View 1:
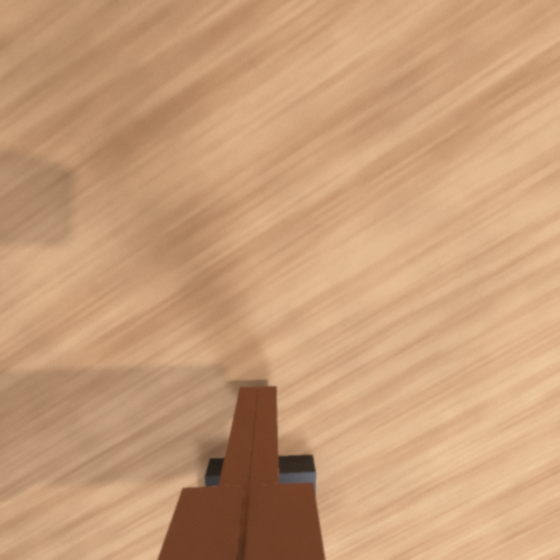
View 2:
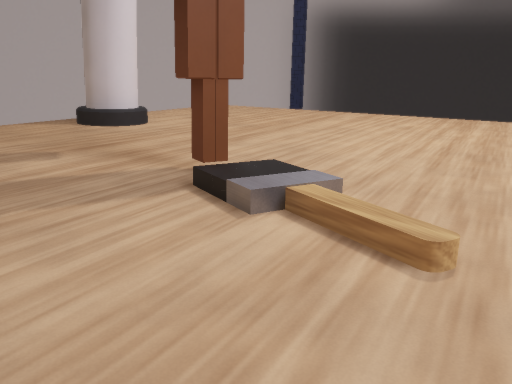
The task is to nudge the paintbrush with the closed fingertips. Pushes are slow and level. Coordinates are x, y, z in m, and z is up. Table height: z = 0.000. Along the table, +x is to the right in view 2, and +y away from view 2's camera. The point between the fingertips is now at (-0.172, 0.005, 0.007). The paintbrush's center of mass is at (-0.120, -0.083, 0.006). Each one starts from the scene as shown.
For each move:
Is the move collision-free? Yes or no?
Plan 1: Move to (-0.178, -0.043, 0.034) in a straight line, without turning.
Yes
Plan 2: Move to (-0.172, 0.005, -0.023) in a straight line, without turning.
No
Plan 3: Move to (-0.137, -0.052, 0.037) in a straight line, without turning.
Yes
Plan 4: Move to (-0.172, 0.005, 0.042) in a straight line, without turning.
Yes
